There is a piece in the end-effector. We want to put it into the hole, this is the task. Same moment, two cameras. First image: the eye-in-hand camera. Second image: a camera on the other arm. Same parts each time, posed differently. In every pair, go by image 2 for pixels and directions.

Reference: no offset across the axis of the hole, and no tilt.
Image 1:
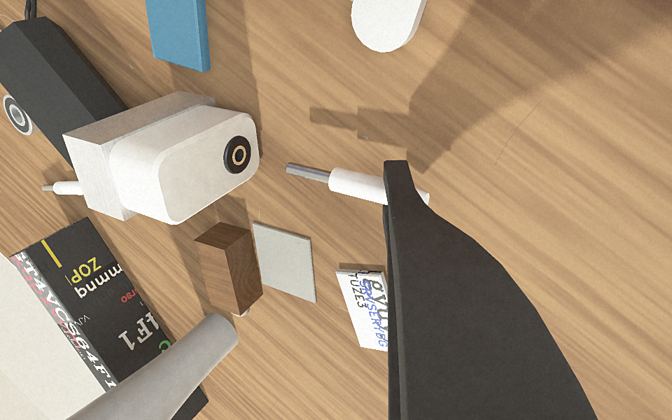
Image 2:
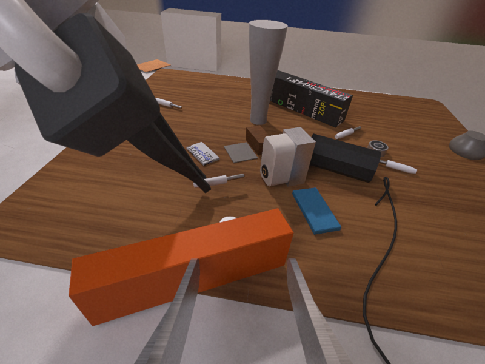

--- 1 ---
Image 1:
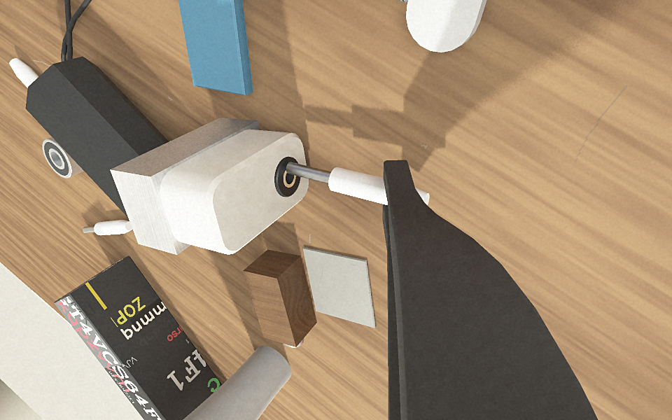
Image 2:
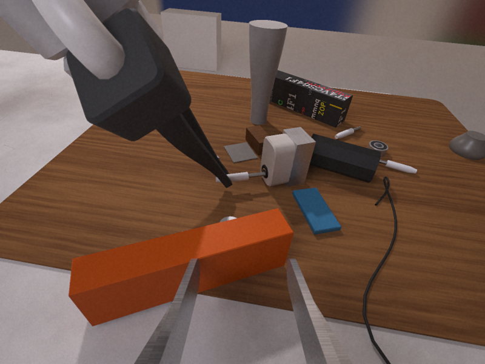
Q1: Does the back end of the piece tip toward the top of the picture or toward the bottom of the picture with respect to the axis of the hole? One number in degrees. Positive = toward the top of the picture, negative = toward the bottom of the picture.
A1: 4
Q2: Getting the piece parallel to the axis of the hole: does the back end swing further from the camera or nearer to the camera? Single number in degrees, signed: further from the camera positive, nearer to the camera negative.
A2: -4
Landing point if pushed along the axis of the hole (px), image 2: (265, 173)
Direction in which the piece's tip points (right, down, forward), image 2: [0.97, -0.12, 0.23]
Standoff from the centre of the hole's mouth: 0 mm
